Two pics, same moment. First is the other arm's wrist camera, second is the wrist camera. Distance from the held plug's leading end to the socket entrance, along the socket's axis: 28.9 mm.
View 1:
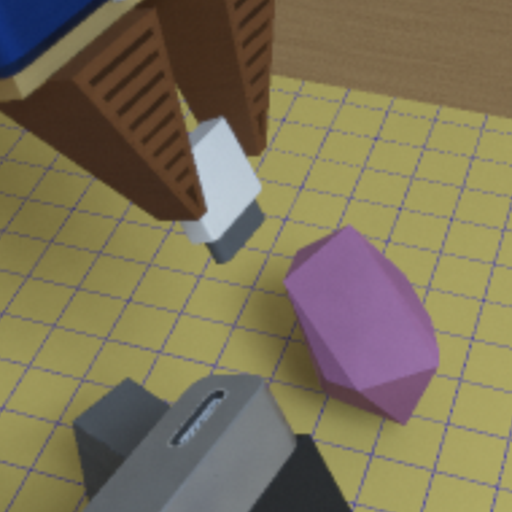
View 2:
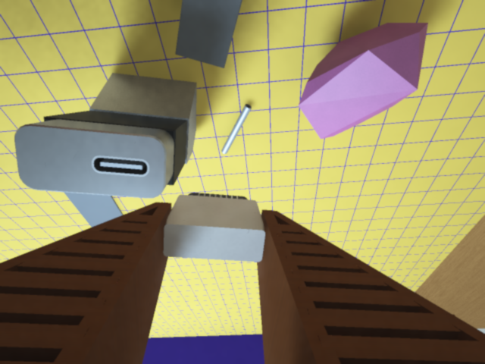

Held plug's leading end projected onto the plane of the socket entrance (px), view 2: [218, 179]
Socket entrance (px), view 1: [197, 417]
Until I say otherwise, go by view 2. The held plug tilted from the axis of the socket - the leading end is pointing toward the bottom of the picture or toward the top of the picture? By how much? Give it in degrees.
Down, 1°
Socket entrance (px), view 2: [120, 166]
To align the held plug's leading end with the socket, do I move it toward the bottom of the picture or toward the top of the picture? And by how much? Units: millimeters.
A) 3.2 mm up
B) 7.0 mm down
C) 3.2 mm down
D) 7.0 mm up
D
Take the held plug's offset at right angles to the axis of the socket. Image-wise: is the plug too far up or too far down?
Too far down
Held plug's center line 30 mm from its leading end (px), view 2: [214, 240]
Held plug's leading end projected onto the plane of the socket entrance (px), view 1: [283, 320]
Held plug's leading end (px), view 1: [241, 240]
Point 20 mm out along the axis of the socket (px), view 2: [103, 179]
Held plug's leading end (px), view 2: [217, 201]
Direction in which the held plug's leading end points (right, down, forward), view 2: [-0.05, -0.26, 0.96]
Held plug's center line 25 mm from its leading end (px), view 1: [199, 166]
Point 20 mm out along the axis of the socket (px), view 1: [164, 362]
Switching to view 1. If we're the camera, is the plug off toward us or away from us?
away from us
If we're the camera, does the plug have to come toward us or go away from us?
toward us
